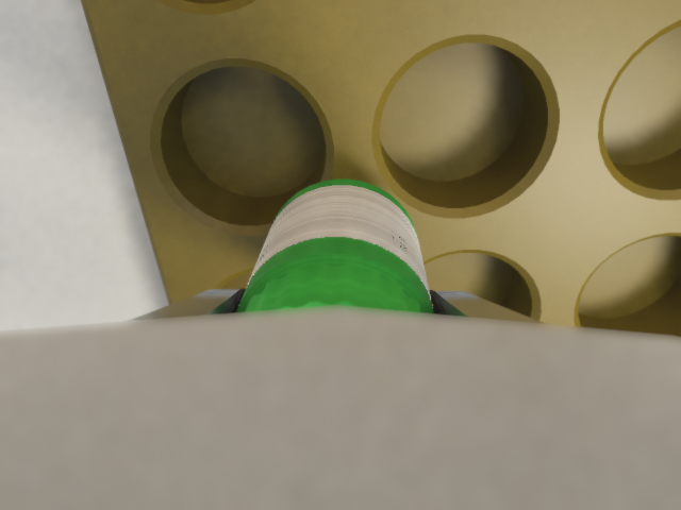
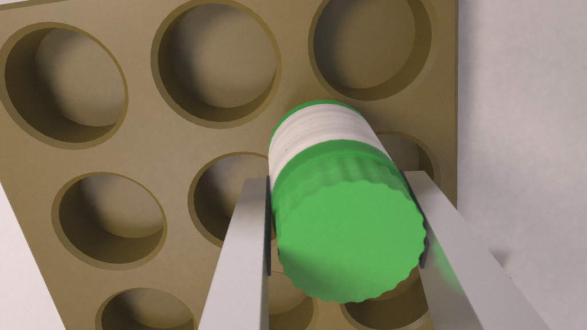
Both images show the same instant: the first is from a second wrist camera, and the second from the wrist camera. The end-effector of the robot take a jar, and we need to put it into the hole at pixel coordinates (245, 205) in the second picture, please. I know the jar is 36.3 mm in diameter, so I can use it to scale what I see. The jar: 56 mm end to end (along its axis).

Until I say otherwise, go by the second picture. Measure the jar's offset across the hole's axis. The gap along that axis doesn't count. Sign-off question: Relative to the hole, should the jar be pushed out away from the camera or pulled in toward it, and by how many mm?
Out away from the camera, 27 mm
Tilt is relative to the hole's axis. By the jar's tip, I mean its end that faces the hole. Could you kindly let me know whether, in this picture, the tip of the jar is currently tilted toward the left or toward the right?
The tip is tilted toward the left.
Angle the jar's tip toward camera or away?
away
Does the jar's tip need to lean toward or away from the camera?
It needs to lean away from the camera.
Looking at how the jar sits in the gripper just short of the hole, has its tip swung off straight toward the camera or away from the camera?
Its tip has swung 3° toward the camera.
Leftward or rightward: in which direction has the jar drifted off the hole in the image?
Rightward
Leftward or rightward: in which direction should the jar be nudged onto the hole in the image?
Leftward
